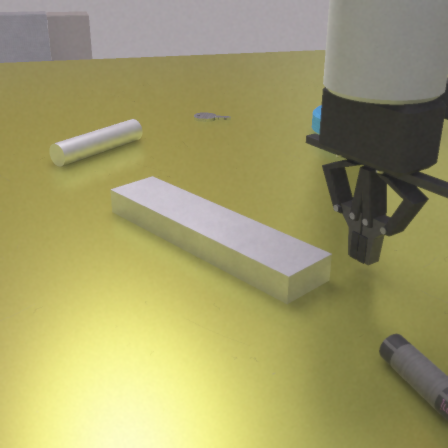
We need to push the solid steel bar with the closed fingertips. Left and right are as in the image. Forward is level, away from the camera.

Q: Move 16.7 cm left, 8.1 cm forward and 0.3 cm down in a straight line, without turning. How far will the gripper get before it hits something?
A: About 5.5 cm
